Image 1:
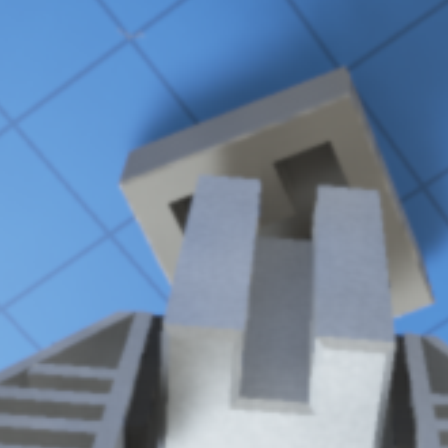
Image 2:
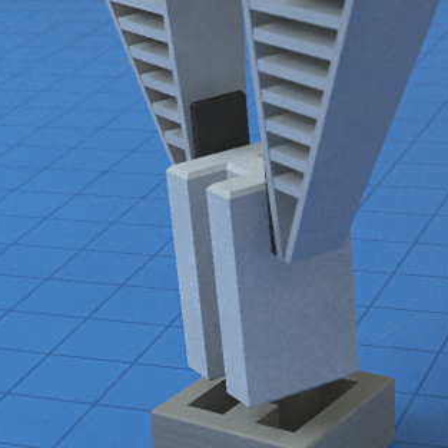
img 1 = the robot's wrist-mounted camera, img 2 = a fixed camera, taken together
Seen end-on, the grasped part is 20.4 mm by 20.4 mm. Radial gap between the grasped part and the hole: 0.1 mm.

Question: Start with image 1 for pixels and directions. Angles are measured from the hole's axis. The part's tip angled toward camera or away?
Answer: toward

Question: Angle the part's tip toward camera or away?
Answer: away

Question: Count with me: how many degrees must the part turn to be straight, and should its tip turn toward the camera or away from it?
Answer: 2 degrees, away from the camera.

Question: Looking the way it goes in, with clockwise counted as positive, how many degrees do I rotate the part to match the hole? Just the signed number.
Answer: -27

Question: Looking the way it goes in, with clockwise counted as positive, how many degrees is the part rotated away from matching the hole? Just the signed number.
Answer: +27

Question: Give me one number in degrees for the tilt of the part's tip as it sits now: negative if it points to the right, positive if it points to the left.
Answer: -2°
